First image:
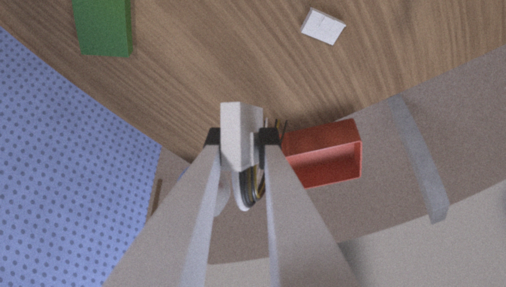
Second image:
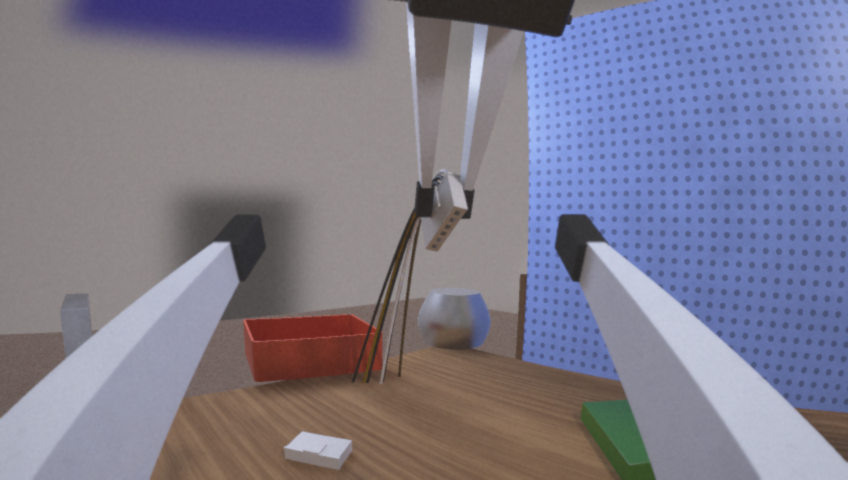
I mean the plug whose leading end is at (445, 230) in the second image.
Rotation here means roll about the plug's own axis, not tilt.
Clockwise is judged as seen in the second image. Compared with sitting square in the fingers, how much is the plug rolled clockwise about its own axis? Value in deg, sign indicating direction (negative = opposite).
16
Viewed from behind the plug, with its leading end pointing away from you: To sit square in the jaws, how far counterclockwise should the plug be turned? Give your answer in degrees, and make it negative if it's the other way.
-16
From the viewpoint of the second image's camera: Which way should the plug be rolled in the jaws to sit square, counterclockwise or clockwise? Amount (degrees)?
Counterclockwise, 16°
